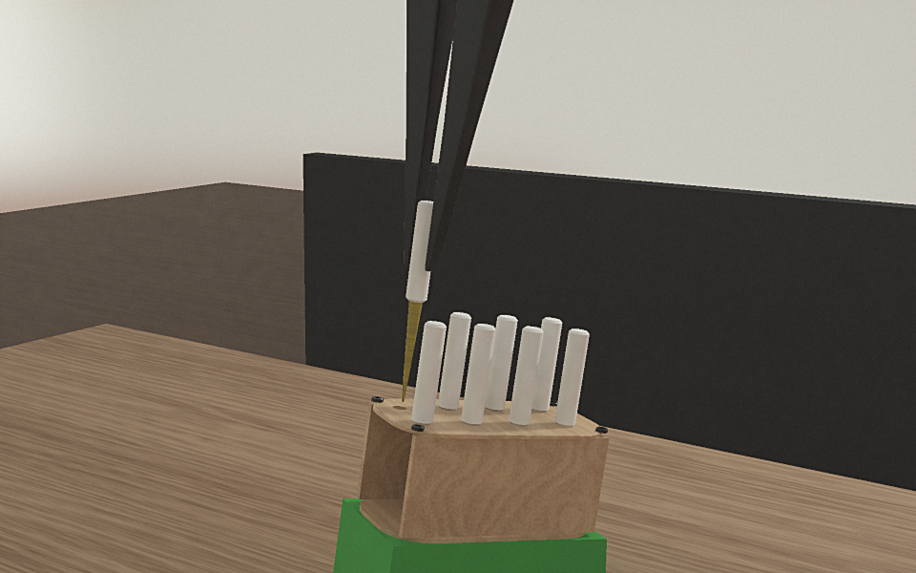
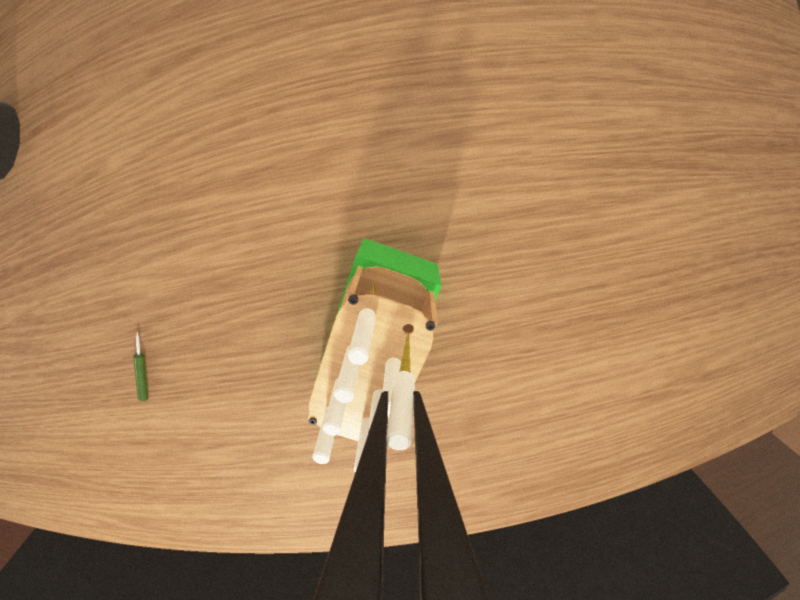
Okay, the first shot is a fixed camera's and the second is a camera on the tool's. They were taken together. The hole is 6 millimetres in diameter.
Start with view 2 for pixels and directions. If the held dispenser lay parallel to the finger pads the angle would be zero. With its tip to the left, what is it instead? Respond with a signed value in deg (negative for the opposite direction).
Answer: -3
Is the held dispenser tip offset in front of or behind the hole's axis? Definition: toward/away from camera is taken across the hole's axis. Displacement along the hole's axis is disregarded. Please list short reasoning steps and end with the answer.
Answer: View 2: tip at [408, 333], hole at [408, 329]
View 1: tip at [402, 401], hole at [399, 407]
Let g be the gap along the axis, d the offset away from view 2's camera, and s the offset to the right in view 2
s ≈ 0.0 mm
In view 2 it looks 2.3 mm out along the axis: 0.46 g + 0.89 d = 2.3
In view 1 it looks 2.6 mm out along the axis: 0.97 g + 0.17 d + 0.17 s = 2.6
Solving: g = 2.4 mm, d = 1.3 mm
So: behind
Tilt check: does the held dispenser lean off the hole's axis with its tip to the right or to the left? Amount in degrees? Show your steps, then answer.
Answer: Tip at [408, 333]
50 mm back along its center line: [403, 388]
If it were straight, that would be at [407, 392]
The difference has a component of 3.7 px to the left
At about 2.49 px/mm, that's 3.7 / 2.49 = 1.5 mm
Its rear end leans asin(1.5 / 50) = 2° that way, so its tip points to the right
So: 2° right
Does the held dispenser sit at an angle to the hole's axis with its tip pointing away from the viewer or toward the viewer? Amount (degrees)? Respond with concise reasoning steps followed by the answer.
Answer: Tip at [408, 333]
50 mm back along its center line: [403, 388]
If it were straight, that would be at [407, 392]
The difference has a component of 3.8 px toward the viewer
At about 2.0 px/mm, that's 3.8 / 2.0 = 1.9 mm
Its rear end leans asin(1.9 / 50) = 2° that way, so its tip points away from the viewer
So: 2° away
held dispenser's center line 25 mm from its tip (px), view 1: [410, 343]
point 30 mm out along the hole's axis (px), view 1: [409, 336]
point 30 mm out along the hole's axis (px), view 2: [407, 360]
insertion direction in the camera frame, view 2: [0.03, -0.40, 0.92]
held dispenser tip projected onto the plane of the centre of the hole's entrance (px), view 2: [408, 331]
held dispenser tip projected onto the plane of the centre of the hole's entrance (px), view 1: [401, 407]
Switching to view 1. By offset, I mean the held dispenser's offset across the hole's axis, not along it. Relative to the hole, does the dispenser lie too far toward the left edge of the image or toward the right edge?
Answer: It lies too far toward the right edge.
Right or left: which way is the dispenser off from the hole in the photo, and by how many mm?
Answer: Right, 0.9 mm
